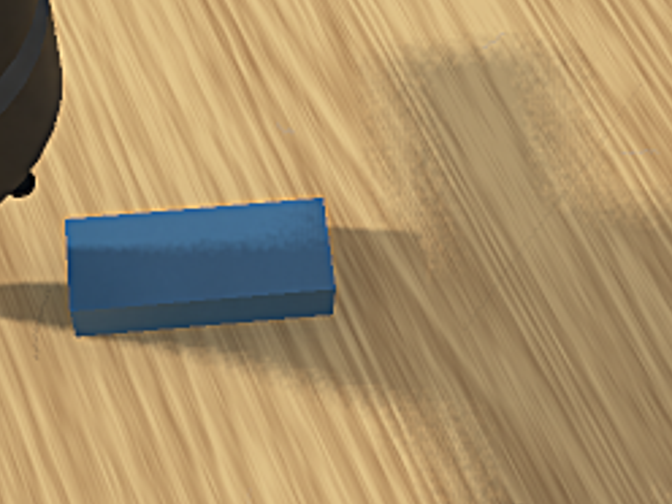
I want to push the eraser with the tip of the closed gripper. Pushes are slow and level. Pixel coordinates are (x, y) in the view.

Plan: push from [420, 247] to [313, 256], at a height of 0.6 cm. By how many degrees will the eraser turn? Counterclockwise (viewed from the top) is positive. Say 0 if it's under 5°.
0
